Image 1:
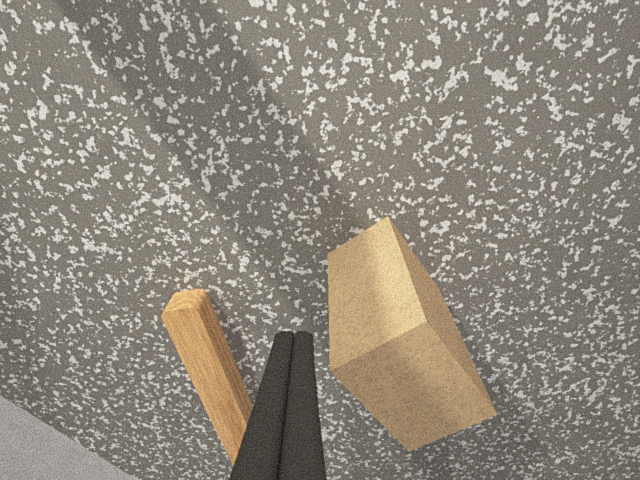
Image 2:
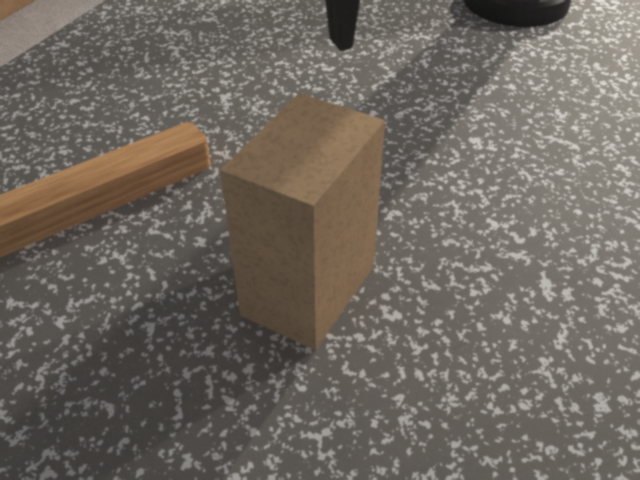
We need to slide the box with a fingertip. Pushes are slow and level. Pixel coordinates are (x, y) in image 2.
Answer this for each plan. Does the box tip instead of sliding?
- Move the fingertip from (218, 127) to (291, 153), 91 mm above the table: Yes.
